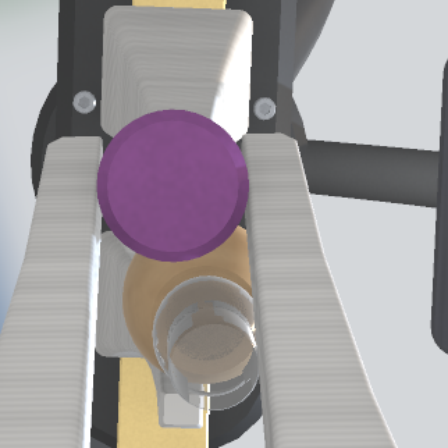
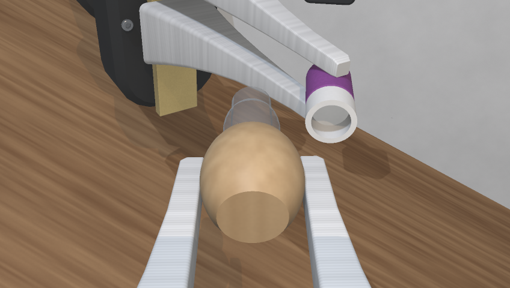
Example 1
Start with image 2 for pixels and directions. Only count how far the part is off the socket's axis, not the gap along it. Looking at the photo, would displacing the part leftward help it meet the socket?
No

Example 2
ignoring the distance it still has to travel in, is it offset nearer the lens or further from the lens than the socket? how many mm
nearer the lens, 5.0 mm

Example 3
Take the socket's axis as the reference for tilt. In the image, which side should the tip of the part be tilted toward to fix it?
Right

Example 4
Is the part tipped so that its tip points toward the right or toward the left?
Its tip points toward the left.
